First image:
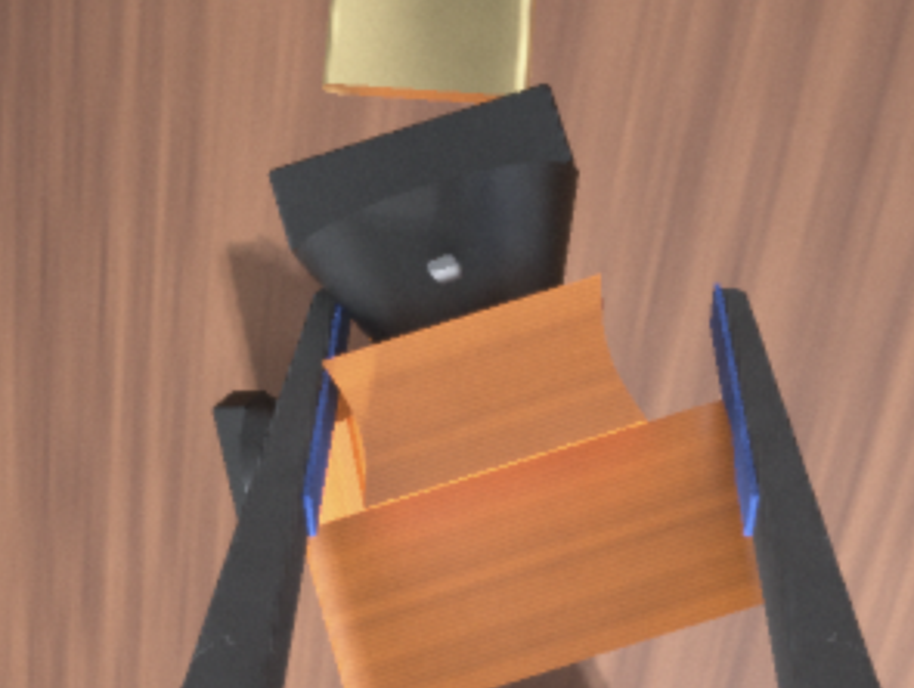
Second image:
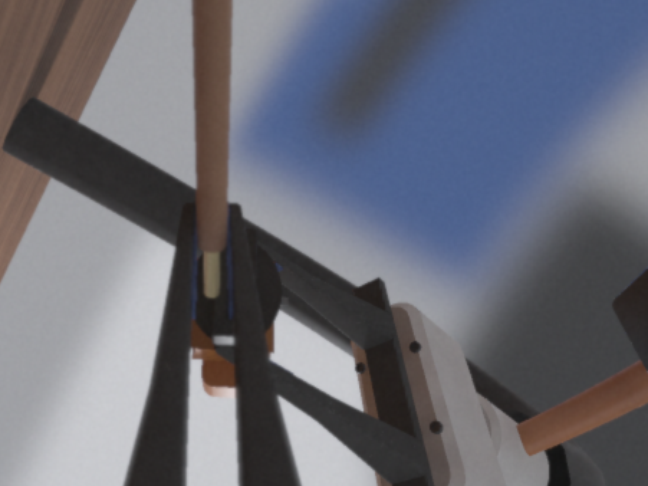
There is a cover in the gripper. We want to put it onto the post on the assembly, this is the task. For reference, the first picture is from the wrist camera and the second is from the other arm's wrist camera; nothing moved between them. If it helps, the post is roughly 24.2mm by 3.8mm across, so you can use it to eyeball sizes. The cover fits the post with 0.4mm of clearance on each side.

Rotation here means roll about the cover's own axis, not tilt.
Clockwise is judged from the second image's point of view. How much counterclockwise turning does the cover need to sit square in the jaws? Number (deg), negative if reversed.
4

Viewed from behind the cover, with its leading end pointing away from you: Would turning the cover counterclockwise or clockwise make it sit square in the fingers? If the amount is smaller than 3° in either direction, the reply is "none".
clockwise

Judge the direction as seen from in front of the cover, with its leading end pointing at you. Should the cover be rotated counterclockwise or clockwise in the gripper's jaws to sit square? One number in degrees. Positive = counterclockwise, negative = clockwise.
4
